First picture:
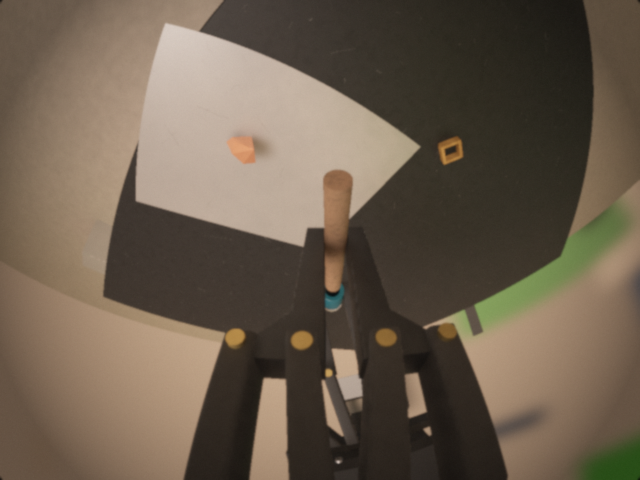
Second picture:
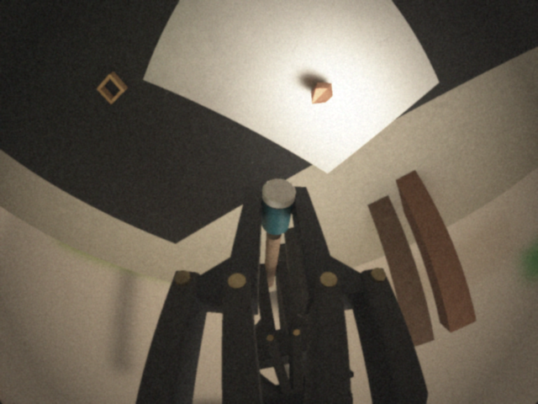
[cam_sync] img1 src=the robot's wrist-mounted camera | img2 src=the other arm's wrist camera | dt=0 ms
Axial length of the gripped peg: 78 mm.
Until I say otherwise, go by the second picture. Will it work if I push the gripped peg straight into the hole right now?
Yes. It's lined up and straight, so push it straight in.
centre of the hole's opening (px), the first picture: (332, 289)
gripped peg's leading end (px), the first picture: (333, 284)
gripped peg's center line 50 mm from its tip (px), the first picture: (335, 235)
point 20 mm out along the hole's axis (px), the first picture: (333, 276)
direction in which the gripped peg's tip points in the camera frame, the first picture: [0.03, 0.51, 0.86]
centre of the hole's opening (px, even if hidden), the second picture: (275, 223)
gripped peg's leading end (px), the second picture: (273, 233)
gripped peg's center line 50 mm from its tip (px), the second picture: (270, 270)
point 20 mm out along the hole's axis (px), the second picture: (272, 244)
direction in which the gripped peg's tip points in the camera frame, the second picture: [0.04, -0.66, -0.75]
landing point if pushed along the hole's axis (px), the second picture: (275, 223)
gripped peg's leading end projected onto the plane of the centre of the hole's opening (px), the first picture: (332, 289)
